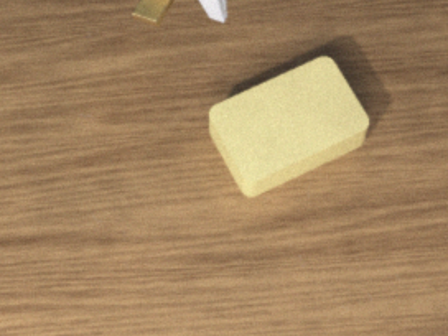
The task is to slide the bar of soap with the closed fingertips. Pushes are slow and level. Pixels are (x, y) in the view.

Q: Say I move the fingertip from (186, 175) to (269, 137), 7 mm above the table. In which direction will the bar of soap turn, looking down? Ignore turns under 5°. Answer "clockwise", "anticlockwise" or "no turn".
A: no turn
